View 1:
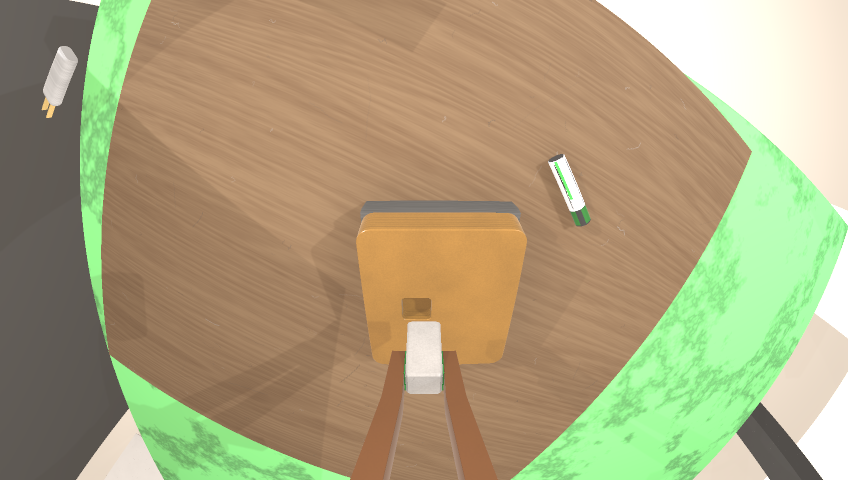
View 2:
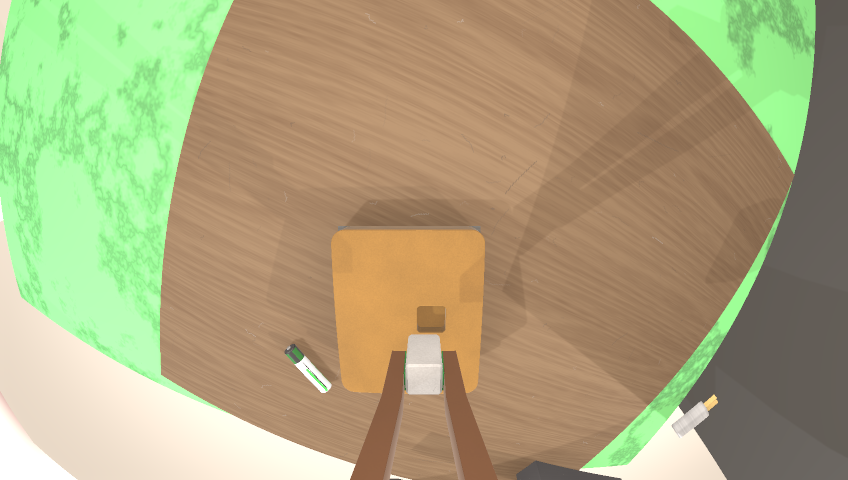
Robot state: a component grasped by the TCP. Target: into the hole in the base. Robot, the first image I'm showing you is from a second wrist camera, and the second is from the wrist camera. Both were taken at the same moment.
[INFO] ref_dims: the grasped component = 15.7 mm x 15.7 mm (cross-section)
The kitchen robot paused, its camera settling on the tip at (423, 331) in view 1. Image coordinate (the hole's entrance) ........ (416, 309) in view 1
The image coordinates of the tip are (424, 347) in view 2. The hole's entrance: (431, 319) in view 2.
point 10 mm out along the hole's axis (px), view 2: (431, 326)
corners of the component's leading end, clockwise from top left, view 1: (409, 321), (438, 321), (437, 340), (410, 340)
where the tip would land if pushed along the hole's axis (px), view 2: (424, 329)

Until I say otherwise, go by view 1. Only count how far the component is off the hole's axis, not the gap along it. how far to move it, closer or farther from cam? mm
farther, 6 mm

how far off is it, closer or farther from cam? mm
closer, 6 mm
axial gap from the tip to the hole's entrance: 23 mm
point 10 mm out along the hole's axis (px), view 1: (416, 322)
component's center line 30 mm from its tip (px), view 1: (423, 381)
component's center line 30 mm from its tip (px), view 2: (424, 377)
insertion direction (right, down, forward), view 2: [0.00, -0.15, 0.99]
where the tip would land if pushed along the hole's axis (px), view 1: (423, 300)

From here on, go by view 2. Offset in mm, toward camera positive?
-6 mm
